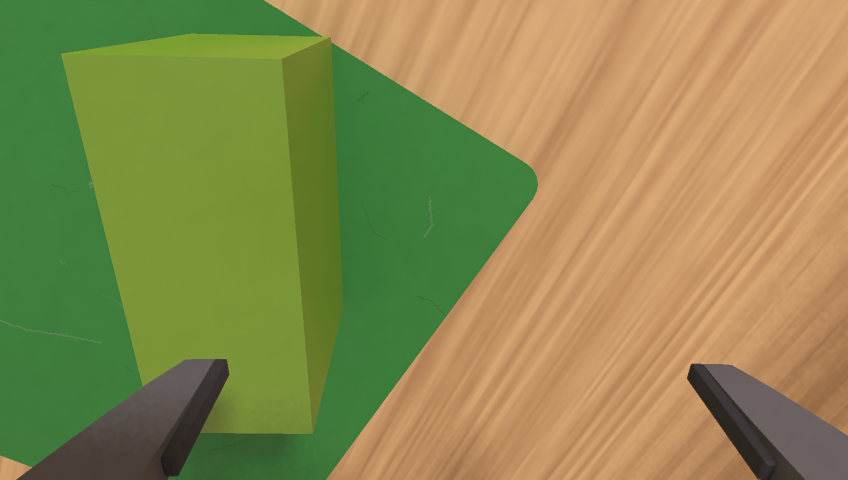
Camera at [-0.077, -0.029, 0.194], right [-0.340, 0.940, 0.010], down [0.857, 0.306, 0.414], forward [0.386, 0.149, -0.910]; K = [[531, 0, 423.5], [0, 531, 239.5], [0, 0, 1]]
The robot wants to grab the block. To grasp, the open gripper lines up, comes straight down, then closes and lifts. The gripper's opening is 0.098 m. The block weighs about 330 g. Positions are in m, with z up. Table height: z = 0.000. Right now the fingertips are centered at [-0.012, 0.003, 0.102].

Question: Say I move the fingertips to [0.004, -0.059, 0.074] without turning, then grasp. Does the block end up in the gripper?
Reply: No

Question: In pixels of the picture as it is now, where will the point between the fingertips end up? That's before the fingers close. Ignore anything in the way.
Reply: [203, 279]

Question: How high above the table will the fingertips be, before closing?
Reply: 0.074 m
